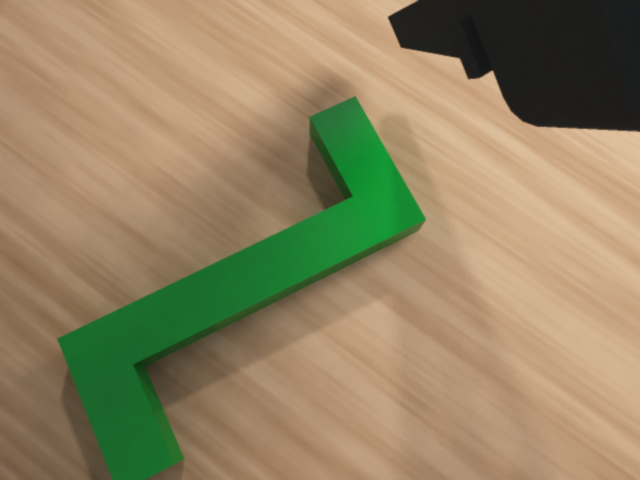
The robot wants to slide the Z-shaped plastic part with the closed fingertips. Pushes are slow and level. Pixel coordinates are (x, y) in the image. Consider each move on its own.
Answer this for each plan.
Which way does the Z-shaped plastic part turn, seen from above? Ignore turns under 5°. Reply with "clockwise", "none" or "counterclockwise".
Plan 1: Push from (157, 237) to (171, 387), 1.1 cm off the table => counterclockwise
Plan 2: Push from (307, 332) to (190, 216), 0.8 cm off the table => counterclockwise
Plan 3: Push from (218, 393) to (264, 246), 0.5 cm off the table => none
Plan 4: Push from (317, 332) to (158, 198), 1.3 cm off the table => counterclockwise
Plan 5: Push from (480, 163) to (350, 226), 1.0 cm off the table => none
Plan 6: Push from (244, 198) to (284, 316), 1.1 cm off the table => clockwise
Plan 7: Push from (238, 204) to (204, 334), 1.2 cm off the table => counterclockwise
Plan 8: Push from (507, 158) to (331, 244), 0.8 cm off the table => none
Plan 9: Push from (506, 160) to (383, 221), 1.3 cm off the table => none
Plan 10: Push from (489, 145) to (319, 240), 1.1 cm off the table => none
